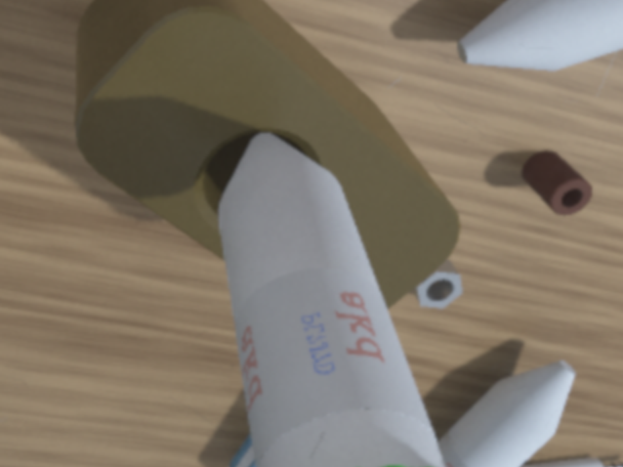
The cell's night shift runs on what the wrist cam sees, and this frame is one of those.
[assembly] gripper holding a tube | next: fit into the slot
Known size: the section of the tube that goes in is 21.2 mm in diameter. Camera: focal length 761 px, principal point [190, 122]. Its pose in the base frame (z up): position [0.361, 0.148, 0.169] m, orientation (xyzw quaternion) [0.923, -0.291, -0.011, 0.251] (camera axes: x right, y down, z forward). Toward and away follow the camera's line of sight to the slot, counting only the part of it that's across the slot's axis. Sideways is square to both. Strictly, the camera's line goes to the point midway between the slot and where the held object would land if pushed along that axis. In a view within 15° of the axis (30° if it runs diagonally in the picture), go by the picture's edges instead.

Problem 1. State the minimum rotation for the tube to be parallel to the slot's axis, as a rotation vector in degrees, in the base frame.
[-3, 6, 0]
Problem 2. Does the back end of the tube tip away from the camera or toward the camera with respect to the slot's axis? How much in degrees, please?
4° away
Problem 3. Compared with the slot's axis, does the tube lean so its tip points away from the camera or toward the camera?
toward
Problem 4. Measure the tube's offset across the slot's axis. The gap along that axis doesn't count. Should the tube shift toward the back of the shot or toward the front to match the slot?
Toward the back
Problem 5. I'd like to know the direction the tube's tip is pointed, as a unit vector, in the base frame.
[0.10, 0.05, -0.99]
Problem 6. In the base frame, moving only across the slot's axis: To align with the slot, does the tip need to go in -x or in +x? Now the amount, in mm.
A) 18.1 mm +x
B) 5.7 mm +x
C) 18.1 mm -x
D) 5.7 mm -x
D
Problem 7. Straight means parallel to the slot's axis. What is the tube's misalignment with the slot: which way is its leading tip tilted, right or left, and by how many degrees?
Right, 5 degrees
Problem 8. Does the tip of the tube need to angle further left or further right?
Further left
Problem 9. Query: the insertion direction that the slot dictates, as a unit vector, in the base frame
[0.00, 0.00, -1.00]
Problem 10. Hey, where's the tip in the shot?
[264, 144]
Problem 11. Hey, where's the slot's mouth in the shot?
[259, 185]
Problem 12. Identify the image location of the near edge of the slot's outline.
[241, 142]
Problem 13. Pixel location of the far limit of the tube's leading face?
[268, 154]
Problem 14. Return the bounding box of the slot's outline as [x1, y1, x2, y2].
[204, 137, 313, 230]
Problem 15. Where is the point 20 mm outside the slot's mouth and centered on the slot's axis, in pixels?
[282, 248]
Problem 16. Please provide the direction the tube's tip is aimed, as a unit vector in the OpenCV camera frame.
[-0.07, -0.55, 0.83]
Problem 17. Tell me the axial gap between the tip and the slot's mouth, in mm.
1.4
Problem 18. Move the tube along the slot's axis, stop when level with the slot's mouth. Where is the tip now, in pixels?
[262, 140]
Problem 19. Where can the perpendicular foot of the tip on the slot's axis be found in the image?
[260, 189]
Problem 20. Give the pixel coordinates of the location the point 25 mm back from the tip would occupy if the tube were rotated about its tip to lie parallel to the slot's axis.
[297, 222]
